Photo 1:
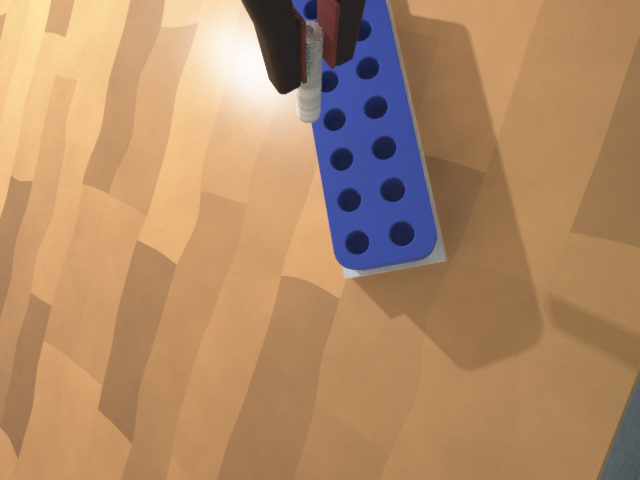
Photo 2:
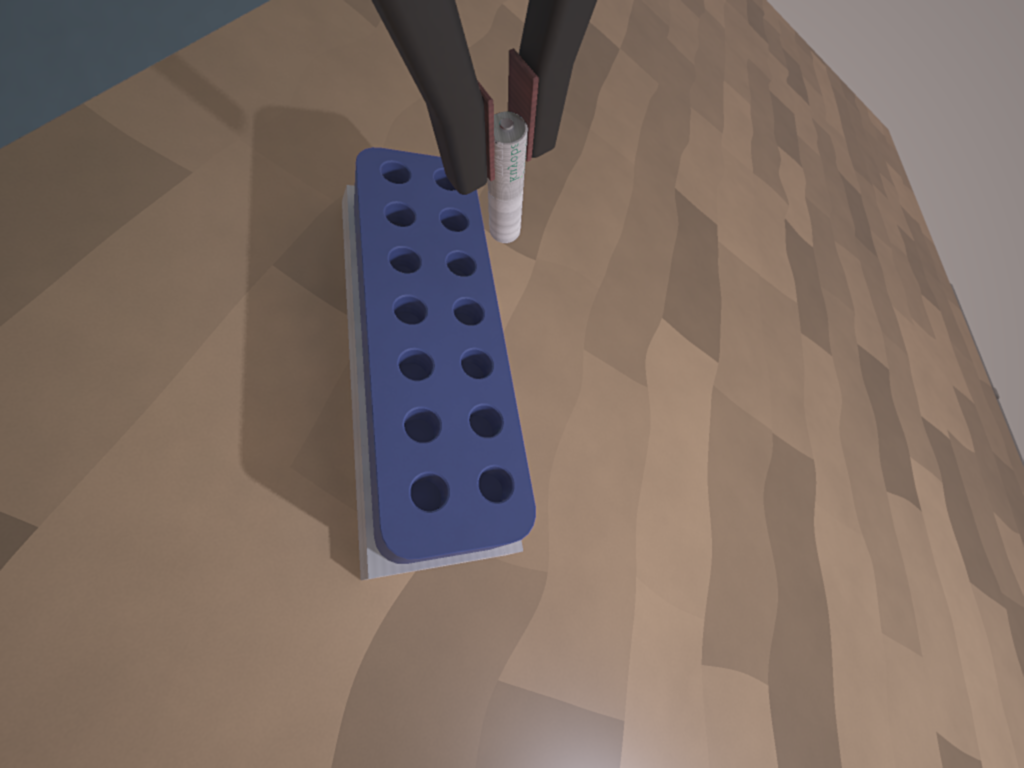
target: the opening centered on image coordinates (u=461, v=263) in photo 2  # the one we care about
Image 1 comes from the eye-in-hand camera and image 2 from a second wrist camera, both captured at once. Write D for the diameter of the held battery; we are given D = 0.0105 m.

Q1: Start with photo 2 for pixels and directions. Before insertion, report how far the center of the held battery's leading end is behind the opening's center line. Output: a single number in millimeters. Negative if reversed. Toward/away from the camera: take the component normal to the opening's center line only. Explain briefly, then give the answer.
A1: Photo 2: tip at (504, 230), opening at (461, 263)
Photo 1: tip at (308, 113), opening at (341, 159)
Let g be the gap along the axis, d the offset away from photo 2's camera, and s the offset to the right in photo 2
s ≈ 10.1 mm
In photo 2 it looks 16.0 mm out along the axis: 0.65 g + 0.76 d - 0.03 s = 16.0
In photo 1 it looks 25.1 mm out along the axis: 0.38 g - 0.6 d + 0.7 s = 25.1
Solving: g = 34.6 mm, d = -8.1 mm
Answer: -8.1

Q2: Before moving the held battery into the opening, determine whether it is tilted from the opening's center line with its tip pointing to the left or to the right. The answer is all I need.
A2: Right

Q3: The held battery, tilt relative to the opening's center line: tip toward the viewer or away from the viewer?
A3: Away
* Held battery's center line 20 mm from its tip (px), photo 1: (308, 82)
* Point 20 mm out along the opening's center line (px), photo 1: (332, 146)
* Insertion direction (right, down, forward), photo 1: [0.28, 0.10, 0.96]
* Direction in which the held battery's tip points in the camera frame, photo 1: [-0.02, 0.26, 0.97]
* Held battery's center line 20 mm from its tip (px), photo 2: (505, 191)
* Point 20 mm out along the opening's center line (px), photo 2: (473, 230)
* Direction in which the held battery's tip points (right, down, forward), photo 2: [-0.02, 0.26, 0.97]
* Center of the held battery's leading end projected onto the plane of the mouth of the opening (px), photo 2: (478, 288)
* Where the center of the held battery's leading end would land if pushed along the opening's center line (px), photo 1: (328, 141)
